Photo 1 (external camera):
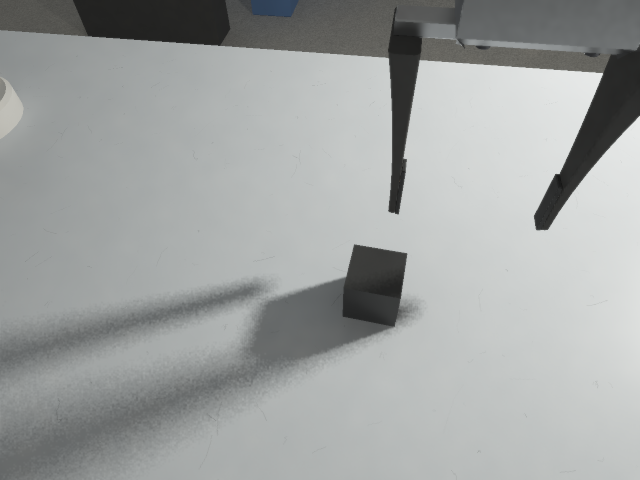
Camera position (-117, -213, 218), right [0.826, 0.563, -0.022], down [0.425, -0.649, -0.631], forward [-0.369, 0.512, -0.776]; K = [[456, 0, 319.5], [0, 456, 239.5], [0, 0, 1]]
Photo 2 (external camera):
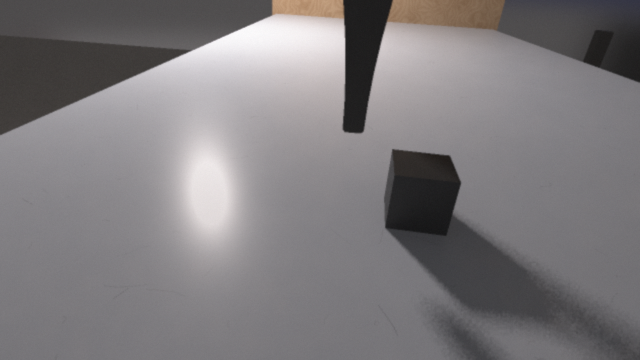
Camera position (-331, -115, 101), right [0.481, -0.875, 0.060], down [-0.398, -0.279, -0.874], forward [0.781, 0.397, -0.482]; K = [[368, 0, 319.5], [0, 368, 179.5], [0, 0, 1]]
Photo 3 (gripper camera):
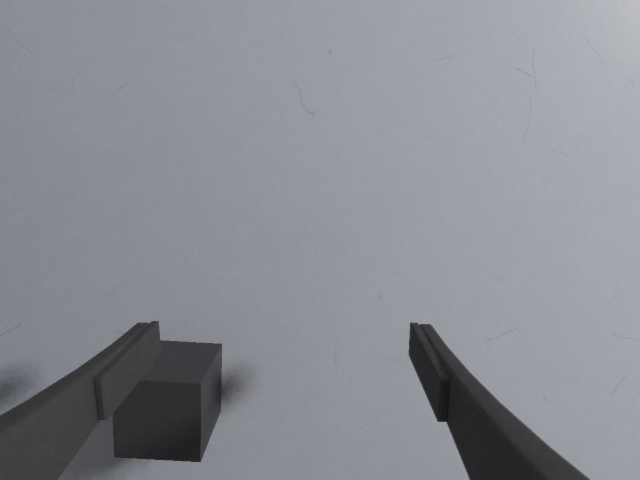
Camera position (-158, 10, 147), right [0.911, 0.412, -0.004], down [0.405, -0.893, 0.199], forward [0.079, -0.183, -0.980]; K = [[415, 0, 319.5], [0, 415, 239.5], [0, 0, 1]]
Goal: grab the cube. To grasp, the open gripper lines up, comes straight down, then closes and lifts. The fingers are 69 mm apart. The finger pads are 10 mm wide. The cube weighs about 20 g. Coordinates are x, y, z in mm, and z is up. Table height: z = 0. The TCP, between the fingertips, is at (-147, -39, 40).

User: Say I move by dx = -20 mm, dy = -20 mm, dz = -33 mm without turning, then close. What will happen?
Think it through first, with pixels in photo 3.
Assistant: Open fingertips: (123, 322) and (314, 323)
Their height above the table: 7 mm
Way in: clear.
Between the pads: nothing. They close 5 mm to the side of it.
Answer: The fingers miss it, and close on air.
